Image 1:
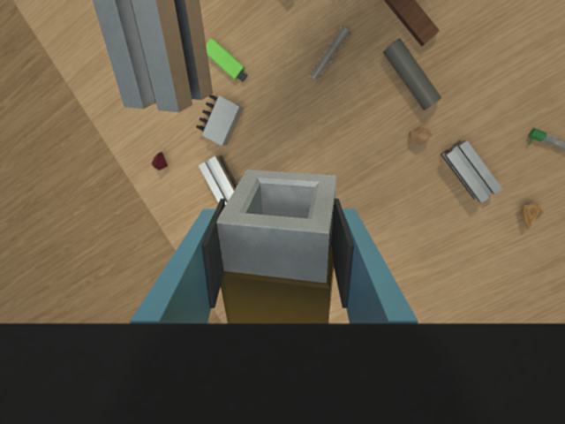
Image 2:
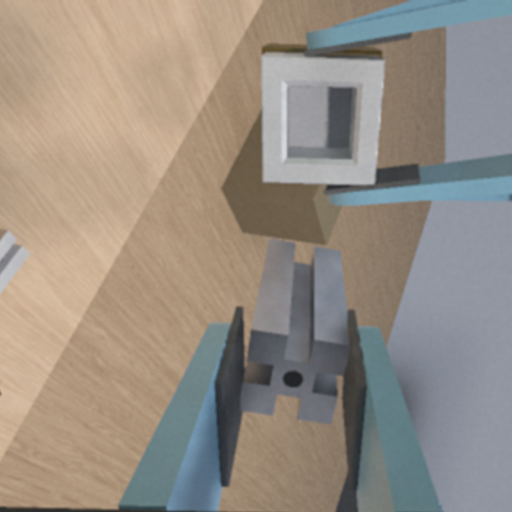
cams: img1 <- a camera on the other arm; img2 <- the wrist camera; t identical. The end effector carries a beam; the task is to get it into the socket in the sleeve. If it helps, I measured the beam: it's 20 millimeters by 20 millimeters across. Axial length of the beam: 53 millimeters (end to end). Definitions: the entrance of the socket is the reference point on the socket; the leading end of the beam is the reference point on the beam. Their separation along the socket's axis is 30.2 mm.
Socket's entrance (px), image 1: [281, 196]
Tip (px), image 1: [170, 100]
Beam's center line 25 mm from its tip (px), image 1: [151, 10]
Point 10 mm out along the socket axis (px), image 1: [280, 170]
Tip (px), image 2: [298, 277]
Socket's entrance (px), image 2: [320, 124]
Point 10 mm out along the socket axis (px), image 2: [321, 130]
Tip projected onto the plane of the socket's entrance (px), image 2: [300, 241]
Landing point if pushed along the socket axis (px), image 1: [188, 181]
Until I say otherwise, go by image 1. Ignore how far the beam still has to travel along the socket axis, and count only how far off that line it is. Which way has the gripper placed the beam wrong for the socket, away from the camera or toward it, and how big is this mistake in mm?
Away from the camera, 18.5 mm.
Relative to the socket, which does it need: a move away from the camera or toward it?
toward
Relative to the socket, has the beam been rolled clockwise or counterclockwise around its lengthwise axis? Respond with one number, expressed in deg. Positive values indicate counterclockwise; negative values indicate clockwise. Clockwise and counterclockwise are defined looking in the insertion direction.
-9
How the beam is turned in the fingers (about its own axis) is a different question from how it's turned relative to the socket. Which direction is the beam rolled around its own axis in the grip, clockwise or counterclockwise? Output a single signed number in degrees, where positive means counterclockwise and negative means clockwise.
-9
